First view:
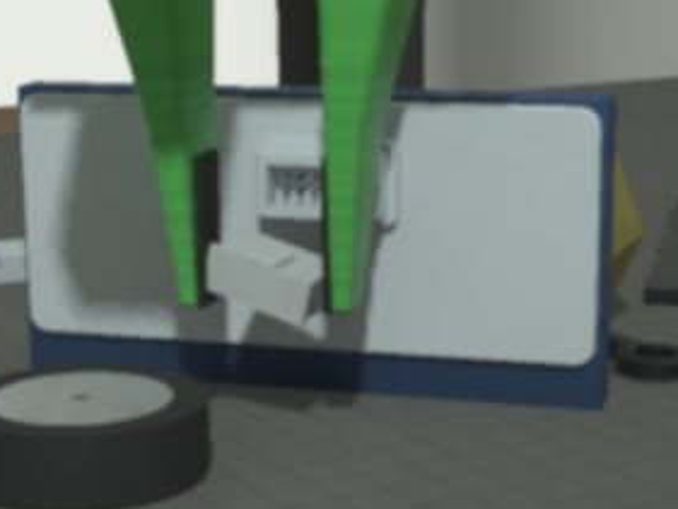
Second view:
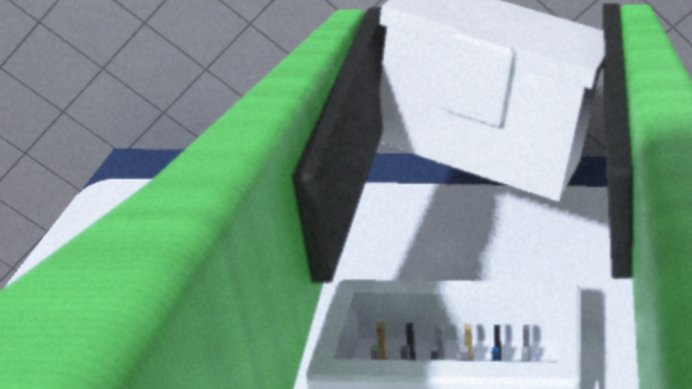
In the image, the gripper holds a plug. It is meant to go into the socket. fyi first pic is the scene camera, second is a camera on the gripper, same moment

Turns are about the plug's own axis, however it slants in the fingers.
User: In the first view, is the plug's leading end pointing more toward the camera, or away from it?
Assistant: away
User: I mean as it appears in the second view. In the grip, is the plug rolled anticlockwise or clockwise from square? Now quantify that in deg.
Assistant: 15 degrees clockwise
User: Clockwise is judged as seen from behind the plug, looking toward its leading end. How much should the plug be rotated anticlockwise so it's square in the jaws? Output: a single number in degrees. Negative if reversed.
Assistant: 15
